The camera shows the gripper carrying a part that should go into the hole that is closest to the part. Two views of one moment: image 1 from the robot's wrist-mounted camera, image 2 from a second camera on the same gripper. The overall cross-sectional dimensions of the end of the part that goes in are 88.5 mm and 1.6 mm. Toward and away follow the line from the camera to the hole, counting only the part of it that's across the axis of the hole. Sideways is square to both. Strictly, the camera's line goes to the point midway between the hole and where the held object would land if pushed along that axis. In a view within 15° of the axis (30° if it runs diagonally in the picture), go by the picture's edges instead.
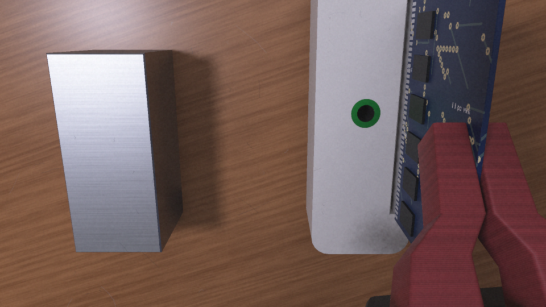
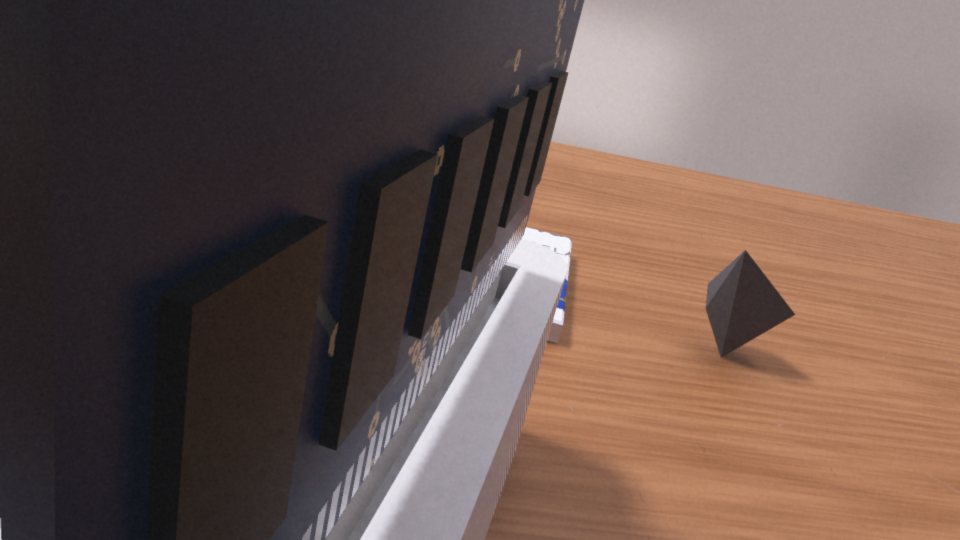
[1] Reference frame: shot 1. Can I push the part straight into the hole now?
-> Yes. It's lined up and straight, so slide it straight in.
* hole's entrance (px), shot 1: (401, 113)
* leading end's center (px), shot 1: (405, 116)
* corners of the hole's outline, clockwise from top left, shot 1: (407, 0), (414, 0), (395, 211), (390, 211)
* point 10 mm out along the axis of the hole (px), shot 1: (408, 118)
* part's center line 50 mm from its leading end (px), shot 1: (457, 147)
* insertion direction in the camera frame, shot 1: [0.00, -0.28, 0.96]
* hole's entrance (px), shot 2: (415, 417)
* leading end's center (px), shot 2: (425, 372)
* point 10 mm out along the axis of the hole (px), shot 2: (436, 323)
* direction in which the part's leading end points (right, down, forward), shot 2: [-0.22, 0.90, 0.39]
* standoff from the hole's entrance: 5.0 mm
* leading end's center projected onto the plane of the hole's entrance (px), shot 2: (415, 418)
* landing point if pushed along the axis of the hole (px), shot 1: (401, 113)
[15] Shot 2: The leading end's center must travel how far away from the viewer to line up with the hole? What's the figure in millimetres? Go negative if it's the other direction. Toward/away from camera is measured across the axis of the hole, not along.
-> 0.1
